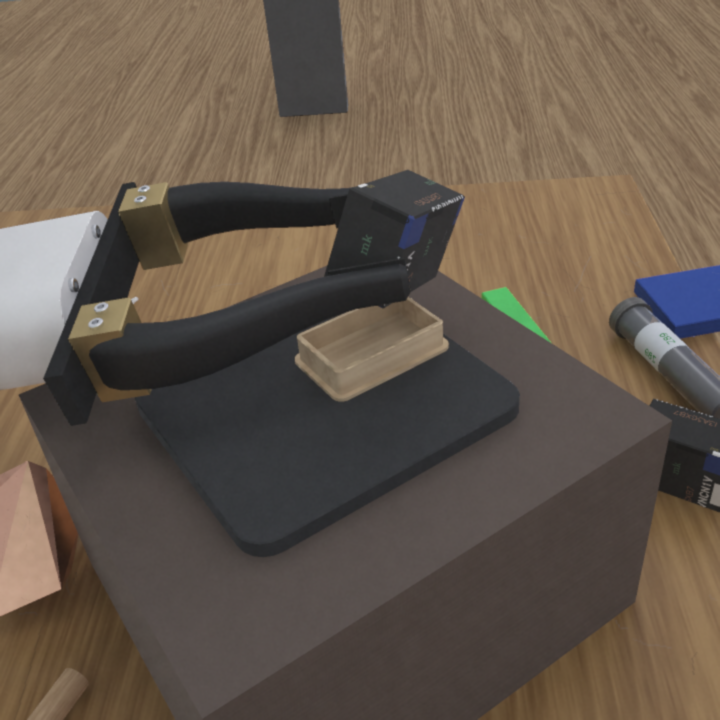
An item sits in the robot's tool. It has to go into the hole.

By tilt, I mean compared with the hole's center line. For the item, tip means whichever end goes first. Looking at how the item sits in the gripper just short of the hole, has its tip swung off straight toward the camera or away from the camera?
Its tip has swung 7° toward the camera.
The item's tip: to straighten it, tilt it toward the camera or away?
Away, by 7°.
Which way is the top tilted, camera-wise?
Away from the camera.
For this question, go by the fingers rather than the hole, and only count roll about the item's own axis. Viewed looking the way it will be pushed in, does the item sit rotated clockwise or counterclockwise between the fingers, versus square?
clockwise
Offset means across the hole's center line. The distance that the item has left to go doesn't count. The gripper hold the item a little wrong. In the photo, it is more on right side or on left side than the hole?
Right side
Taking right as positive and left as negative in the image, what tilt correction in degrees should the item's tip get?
21°
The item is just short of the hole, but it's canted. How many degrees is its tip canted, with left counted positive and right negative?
+21°
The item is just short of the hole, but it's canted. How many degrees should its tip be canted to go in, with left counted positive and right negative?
-21°
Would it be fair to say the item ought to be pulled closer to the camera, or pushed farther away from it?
pulled
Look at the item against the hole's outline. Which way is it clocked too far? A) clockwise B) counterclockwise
B
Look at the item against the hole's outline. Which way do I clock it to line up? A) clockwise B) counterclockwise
A
